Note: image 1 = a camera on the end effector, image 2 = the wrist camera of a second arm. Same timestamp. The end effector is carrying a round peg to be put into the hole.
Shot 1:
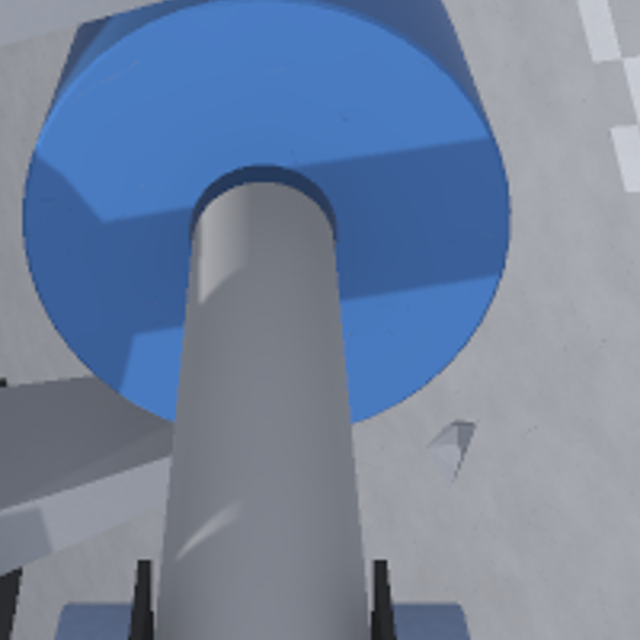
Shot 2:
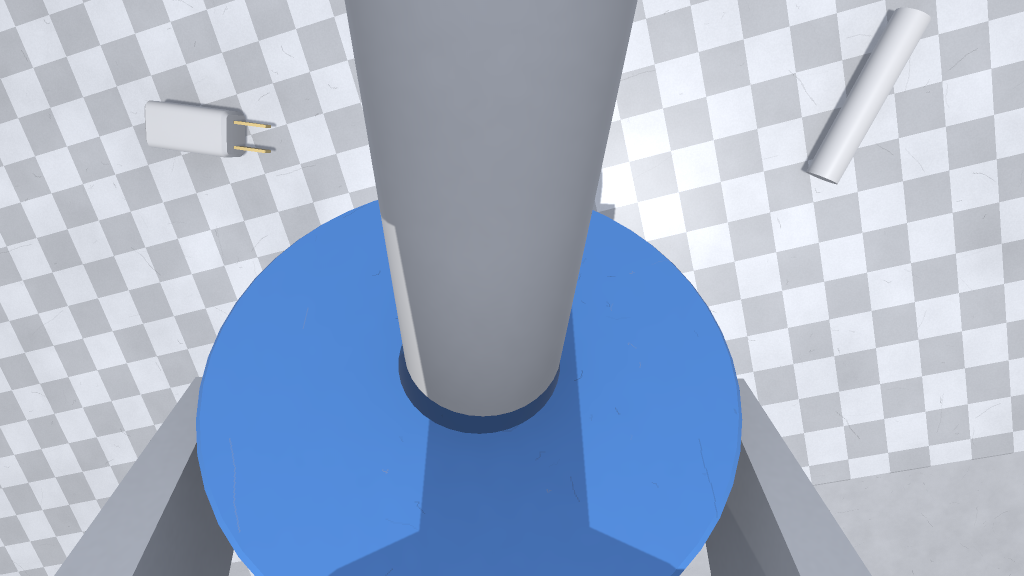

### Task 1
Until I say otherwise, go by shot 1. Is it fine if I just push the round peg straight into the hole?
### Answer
Yes. It's lined up and straight, so slide it straight in.
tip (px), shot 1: [263, 246]
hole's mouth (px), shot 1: [263, 232]
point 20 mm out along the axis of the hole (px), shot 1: [263, 327]
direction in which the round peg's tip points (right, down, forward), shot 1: [0.00, -0.29, 0.96]
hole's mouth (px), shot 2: [479, 359]
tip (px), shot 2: [483, 345]
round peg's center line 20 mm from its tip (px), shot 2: [487, 191]
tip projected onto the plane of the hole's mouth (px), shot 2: [483, 359]
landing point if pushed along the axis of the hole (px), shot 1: [263, 235]
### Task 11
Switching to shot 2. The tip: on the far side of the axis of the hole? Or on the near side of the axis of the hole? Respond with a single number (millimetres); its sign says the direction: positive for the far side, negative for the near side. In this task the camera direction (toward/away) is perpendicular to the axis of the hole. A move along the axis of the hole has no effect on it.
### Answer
0
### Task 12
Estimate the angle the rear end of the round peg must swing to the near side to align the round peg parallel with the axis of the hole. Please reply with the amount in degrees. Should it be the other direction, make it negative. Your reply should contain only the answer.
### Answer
0
